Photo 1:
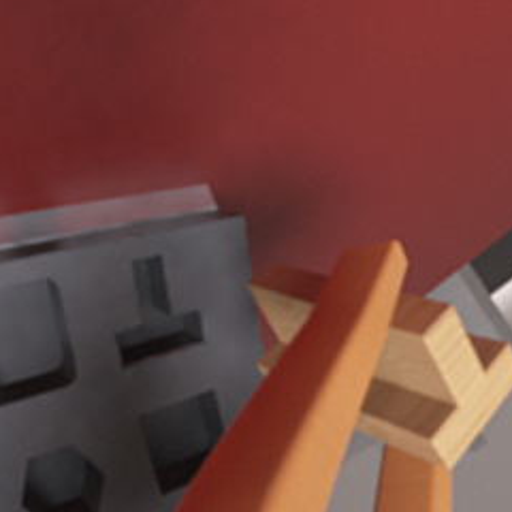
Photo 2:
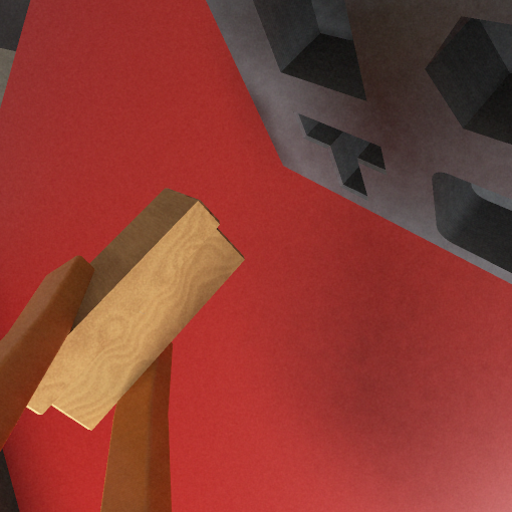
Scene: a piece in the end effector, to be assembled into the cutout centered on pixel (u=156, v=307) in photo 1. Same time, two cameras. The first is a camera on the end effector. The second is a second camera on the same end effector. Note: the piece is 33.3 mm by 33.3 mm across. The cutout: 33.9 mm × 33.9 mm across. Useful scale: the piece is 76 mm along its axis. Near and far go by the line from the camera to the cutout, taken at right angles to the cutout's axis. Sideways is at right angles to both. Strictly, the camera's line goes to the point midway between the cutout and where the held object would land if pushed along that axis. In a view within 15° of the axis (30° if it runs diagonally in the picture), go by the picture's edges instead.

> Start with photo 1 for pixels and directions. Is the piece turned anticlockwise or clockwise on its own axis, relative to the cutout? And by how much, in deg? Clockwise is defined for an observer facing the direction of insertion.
anticlockwise, 24°
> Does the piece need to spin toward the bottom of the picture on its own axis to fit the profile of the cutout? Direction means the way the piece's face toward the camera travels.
no
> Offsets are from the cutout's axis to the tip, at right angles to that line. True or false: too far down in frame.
False
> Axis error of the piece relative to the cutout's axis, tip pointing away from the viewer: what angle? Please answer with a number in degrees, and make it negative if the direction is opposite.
1
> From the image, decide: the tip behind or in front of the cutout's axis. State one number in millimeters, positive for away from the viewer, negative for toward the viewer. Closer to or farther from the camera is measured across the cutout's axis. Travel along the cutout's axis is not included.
20.7
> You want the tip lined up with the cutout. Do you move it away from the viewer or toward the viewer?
toward
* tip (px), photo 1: [282, 315]
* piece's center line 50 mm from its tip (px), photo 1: [389, 351]
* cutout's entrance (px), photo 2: [344, 163]
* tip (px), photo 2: [211, 224]
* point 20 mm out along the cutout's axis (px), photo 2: [307, 204]
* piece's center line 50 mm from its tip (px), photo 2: [109, 333]
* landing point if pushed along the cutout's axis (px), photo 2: [293, 139]
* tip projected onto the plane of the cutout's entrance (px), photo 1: [216, 291]
